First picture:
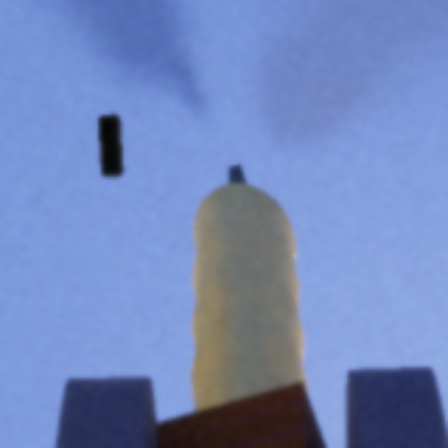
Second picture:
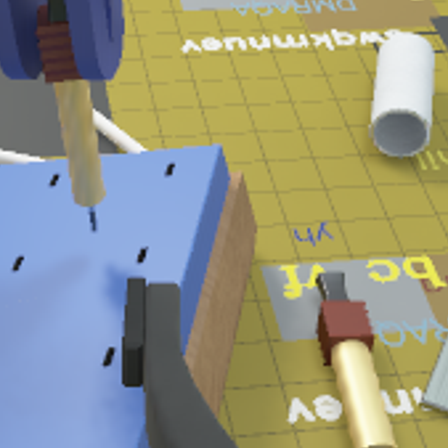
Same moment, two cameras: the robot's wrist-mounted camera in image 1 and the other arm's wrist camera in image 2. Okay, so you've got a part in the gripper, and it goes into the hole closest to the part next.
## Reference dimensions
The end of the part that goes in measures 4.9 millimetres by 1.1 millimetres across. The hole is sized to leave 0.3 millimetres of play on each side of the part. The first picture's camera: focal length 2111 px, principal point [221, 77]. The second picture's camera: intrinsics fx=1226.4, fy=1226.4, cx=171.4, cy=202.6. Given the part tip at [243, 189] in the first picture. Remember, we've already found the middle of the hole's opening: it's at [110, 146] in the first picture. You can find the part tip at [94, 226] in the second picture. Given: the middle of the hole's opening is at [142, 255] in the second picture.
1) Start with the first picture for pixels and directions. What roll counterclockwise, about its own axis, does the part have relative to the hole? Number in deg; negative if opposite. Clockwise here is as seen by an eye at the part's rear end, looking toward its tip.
16
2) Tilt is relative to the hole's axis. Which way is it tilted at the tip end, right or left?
right
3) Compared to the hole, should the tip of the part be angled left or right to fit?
Left.
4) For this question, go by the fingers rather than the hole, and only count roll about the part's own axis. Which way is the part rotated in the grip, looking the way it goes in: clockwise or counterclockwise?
counterclockwise
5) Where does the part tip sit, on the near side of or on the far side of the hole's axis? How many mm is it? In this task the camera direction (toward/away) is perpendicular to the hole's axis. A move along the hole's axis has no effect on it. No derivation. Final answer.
far side, 4 mm
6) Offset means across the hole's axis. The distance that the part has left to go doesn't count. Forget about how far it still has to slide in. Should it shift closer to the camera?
Yes
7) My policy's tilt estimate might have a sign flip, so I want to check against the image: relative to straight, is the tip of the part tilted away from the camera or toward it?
The tip is tilted toward the camera.
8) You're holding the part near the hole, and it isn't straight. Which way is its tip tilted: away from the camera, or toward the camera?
toward
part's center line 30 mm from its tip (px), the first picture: [249, 375]
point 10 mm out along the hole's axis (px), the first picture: [122, 188]
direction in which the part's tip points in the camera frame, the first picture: [-0.01, -0.39, 0.92]
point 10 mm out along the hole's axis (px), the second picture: [131, 222]
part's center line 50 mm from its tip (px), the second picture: [64, 38]
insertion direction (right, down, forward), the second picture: [0.24, 0.78, 0.57]
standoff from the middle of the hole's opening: 8 mm
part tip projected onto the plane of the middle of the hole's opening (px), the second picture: [104, 253]
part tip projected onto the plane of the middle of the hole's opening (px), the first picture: [228, 153]
